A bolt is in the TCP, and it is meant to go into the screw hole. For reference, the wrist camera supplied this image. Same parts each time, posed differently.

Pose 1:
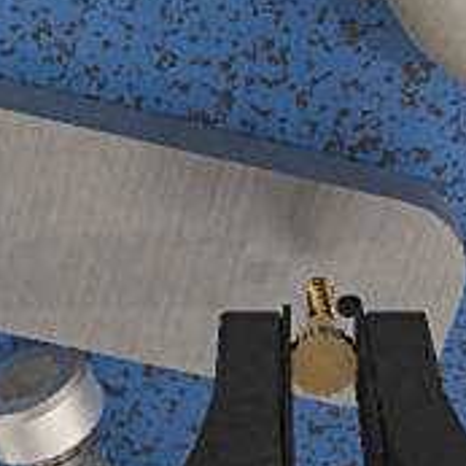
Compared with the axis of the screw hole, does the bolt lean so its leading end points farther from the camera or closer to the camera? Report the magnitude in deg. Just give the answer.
7° farther
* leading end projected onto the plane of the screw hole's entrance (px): (318, 266)

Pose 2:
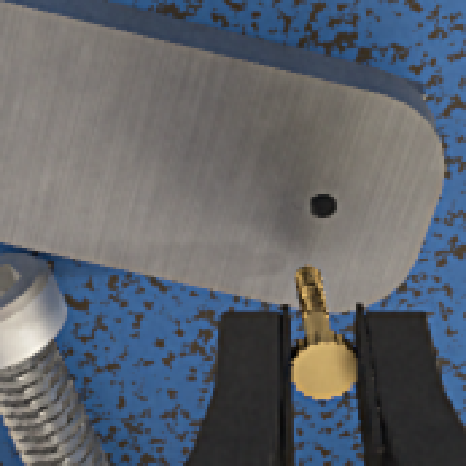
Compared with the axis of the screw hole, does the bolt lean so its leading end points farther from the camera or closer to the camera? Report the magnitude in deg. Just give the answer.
0°
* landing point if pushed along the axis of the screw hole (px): (306, 258)

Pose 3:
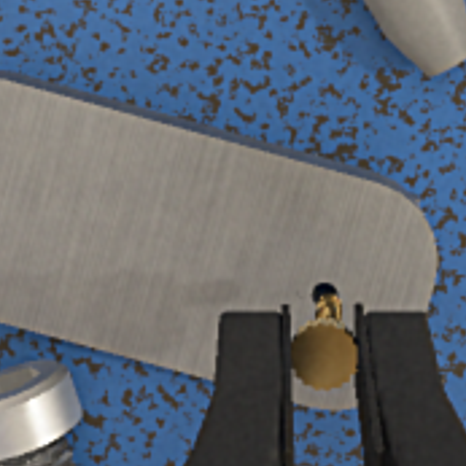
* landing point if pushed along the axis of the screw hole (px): (325, 278)

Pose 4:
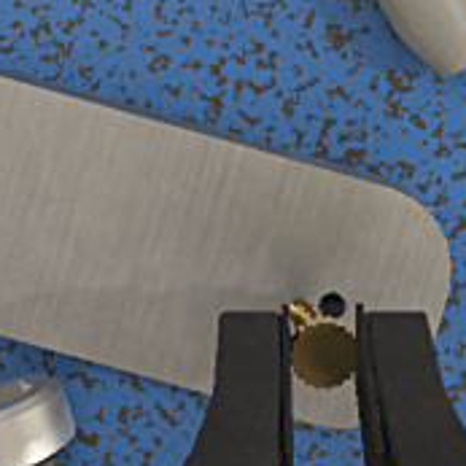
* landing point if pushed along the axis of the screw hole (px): (299, 303)

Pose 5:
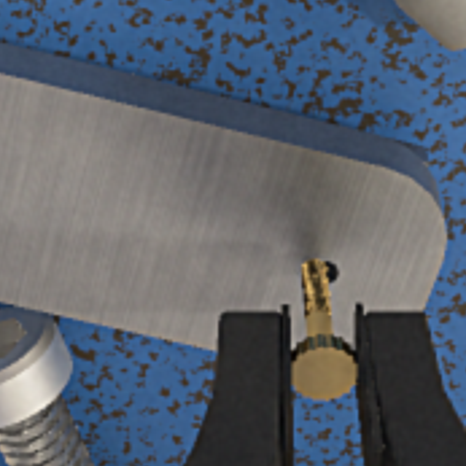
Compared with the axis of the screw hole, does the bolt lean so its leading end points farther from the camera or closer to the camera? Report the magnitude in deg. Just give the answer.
2° closer
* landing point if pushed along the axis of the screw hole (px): (313, 261)

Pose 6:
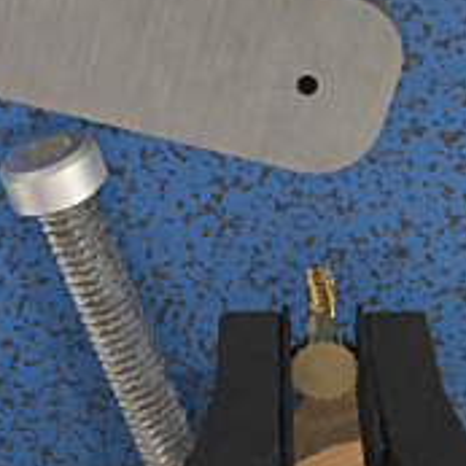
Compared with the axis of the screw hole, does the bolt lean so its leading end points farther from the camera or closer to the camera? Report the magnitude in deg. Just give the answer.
0°
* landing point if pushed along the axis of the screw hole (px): (307, 85)

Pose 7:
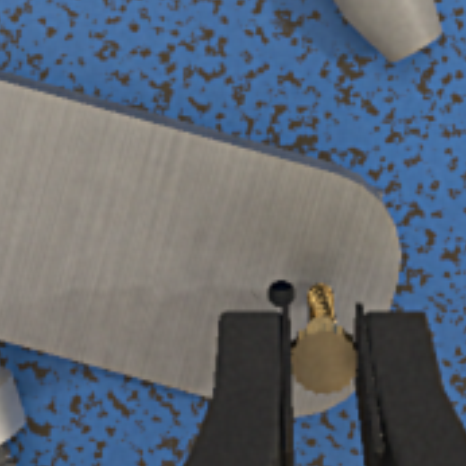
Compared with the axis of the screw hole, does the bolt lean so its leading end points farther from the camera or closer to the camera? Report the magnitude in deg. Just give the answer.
7° closer
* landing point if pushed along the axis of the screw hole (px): (319, 290)

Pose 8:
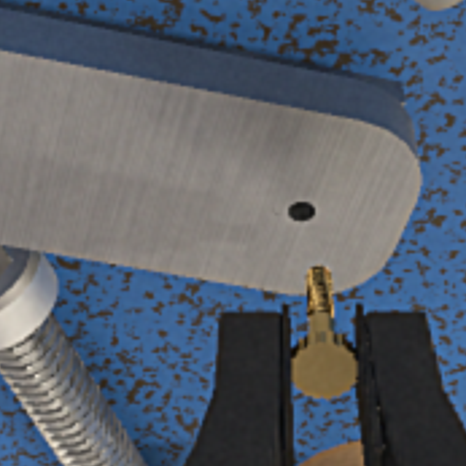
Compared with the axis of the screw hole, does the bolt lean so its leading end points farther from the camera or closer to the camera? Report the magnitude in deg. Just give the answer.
15° farther
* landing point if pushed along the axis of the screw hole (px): (315, 225)
